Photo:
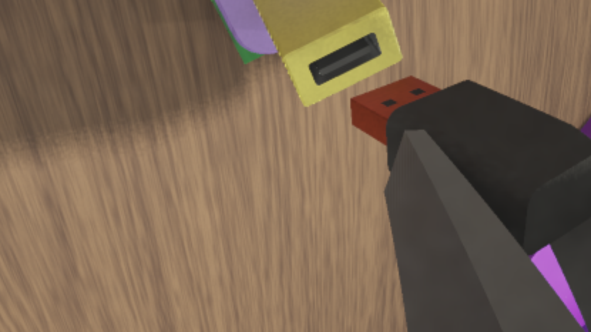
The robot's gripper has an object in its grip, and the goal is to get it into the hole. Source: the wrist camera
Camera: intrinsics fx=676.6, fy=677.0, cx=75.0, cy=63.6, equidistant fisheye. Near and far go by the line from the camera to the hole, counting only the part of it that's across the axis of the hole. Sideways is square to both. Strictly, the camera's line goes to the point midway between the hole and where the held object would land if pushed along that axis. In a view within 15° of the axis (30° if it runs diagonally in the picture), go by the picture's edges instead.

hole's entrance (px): (345, 59)

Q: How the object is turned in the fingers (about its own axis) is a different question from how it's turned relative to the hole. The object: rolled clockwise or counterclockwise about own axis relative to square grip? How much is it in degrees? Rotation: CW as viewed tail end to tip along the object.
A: counterclockwise, 13°

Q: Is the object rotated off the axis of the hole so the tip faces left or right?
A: left

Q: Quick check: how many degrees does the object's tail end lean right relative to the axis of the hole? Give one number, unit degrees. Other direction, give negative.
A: 19
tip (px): (382, 99)

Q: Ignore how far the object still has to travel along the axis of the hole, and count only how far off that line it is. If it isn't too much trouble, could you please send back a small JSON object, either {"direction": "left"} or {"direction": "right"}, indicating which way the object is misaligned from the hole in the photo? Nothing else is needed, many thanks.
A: {"direction": "right"}

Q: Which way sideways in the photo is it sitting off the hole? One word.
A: right
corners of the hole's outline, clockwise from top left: (307, 64), (374, 31), (382, 54), (316, 86)
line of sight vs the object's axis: 42°
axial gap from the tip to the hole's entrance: 12.9 mm

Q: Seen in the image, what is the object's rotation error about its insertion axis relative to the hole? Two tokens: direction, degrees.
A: clockwise 18
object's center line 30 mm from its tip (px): (522, 176)

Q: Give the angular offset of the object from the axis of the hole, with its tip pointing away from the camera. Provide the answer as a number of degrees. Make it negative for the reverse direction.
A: 5
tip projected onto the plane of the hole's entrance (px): (353, 55)
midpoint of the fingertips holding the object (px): (471, 152)
